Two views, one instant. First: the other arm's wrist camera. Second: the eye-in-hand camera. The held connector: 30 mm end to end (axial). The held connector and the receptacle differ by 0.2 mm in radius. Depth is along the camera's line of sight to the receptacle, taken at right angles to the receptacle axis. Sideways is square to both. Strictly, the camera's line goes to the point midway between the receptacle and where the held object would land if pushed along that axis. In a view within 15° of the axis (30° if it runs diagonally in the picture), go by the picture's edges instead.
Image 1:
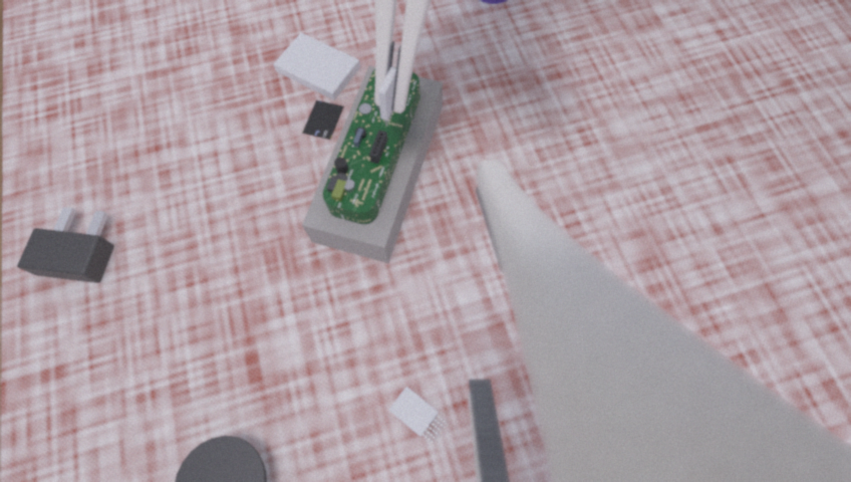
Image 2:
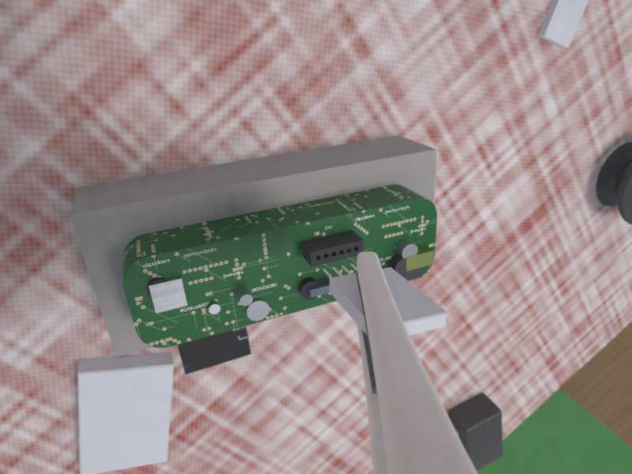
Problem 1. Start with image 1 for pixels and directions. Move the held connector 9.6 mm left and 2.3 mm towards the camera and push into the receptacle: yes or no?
No. Swing the held connector's back end 2.0 deg left, pivoting on its tip. Roll it 4.8 deg counterclockwise, as seen from its back end. Then make that move, and slide it straight in.

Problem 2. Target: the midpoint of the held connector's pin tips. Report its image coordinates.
(390, 115)

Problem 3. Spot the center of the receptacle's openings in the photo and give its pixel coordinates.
(377, 143)

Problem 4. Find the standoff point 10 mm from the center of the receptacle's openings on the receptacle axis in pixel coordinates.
(376, 133)

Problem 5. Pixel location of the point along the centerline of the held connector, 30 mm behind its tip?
(388, 80)

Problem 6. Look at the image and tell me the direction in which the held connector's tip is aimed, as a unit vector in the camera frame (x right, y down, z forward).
[-0.02, 0.37, 0.93]

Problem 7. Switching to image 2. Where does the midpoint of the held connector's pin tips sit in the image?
(347, 266)

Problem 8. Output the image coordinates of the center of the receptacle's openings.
(337, 253)

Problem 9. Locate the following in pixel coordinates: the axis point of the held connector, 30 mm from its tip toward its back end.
(411, 327)

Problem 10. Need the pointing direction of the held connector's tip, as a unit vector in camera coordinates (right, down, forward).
[-0.36, -0.34, 0.87]

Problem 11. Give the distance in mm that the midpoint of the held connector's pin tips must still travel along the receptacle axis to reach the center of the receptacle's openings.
20.9 mm

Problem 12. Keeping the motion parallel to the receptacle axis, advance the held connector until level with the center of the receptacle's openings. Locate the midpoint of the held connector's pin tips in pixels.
(317, 235)

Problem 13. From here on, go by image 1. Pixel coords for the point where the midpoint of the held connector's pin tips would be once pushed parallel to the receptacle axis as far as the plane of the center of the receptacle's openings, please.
(393, 137)

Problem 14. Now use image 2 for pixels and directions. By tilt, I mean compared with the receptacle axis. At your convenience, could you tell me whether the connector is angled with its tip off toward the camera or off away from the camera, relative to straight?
Away
